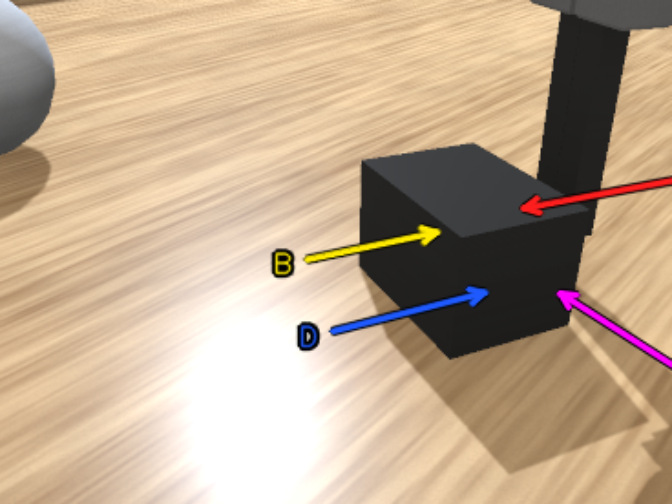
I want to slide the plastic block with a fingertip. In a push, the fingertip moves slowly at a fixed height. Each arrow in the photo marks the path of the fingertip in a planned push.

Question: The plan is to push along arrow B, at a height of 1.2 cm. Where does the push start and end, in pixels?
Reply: From (307, 259) to (436, 232)

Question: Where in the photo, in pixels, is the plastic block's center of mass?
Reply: (462, 241)

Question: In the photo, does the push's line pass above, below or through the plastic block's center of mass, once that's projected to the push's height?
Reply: Above it

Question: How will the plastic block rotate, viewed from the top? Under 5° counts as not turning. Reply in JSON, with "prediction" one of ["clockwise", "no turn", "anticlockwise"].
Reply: {"prediction": "clockwise"}
